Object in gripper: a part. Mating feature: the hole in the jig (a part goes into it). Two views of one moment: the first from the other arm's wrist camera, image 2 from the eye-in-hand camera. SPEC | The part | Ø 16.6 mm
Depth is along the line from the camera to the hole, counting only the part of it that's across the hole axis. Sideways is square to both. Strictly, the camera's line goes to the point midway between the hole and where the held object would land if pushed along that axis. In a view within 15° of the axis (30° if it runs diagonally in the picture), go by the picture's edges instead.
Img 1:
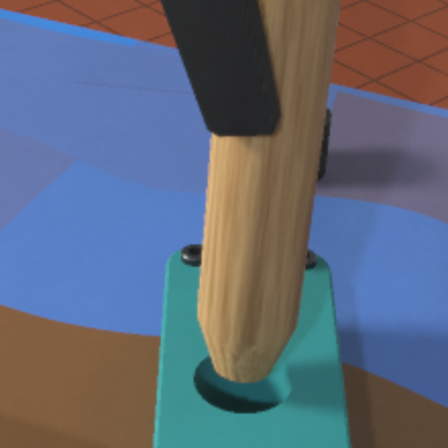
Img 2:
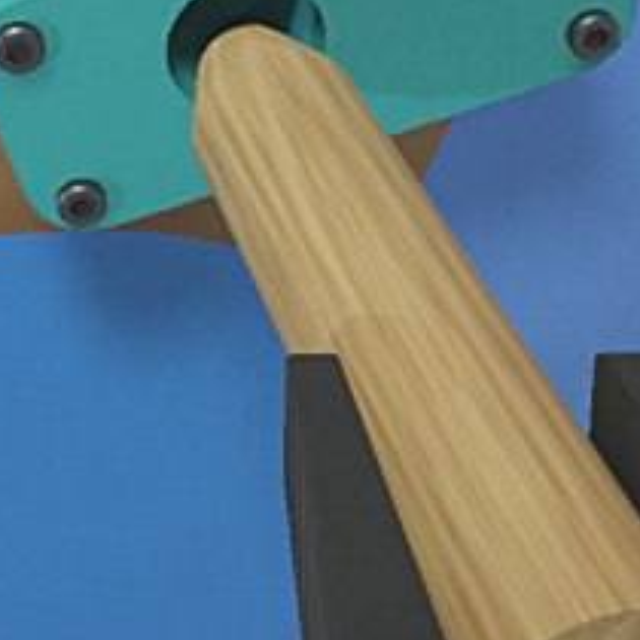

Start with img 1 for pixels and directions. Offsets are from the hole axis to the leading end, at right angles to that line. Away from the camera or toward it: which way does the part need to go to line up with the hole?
away
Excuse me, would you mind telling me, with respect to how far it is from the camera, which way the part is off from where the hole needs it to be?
Too near the camera
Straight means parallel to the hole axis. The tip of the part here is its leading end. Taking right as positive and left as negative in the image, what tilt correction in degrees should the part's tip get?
1.9°
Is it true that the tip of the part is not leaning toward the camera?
No
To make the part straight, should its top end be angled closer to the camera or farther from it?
It should be angled closer to the camera.
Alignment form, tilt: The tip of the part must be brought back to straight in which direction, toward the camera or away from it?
The tip must be brought back 5.4° away from the camera.
